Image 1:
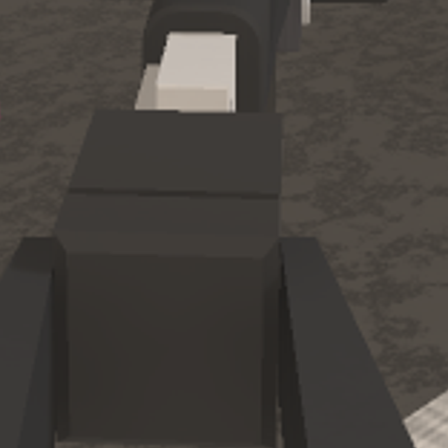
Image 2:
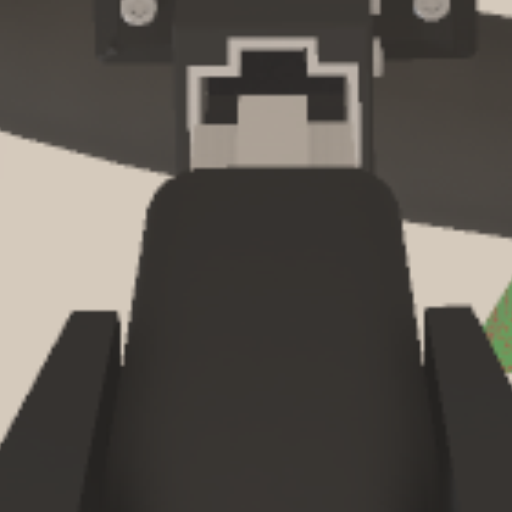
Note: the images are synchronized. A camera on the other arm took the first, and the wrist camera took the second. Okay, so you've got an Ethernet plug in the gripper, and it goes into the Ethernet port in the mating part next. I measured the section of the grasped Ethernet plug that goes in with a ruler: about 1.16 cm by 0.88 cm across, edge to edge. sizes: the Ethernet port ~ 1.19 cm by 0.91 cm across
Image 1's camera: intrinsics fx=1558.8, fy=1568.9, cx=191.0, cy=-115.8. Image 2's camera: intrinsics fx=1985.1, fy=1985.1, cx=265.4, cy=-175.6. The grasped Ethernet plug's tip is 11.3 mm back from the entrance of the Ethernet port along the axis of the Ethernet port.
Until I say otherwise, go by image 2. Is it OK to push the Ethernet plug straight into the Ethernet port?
Yes. It's lined up and straight, so slide it straight in.
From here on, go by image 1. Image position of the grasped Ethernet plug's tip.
(192, 147)
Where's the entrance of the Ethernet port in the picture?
(188, 200)
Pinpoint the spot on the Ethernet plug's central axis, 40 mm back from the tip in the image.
(216, 12)
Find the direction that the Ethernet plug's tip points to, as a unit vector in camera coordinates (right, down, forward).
[-0.07, 0.22, -0.97]
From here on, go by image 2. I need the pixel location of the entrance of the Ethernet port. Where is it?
(274, 116)
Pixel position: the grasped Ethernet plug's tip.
(274, 164)
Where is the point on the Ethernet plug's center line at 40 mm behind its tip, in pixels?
(273, 440)
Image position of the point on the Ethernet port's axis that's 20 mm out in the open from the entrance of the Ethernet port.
(273, 216)
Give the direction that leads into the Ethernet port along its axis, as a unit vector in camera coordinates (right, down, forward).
[0.01, -0.21, 0.98]
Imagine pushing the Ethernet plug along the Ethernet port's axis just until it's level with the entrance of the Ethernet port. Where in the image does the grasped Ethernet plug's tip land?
(274, 110)
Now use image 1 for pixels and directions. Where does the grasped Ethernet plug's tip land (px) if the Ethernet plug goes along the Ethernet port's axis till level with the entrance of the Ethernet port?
(183, 200)
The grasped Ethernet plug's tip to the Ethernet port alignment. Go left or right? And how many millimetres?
0 mm
